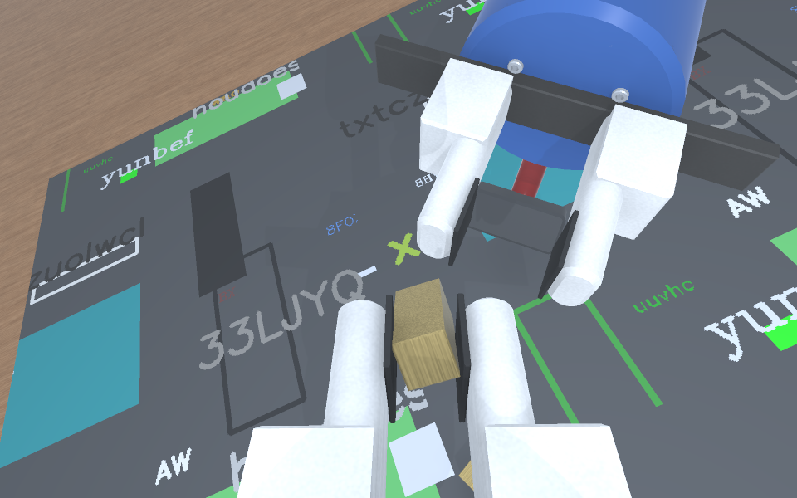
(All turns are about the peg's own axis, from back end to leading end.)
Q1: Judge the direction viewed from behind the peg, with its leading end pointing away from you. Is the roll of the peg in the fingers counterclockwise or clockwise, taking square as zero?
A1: counterclockwise

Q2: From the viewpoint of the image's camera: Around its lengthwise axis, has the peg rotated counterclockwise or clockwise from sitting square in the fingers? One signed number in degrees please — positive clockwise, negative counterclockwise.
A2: -17.3

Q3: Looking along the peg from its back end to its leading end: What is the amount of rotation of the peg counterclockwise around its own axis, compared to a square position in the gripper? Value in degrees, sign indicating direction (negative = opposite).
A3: 17.3

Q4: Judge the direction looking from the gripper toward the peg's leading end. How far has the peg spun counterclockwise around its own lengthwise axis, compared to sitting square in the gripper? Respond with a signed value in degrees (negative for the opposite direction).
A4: 17.3
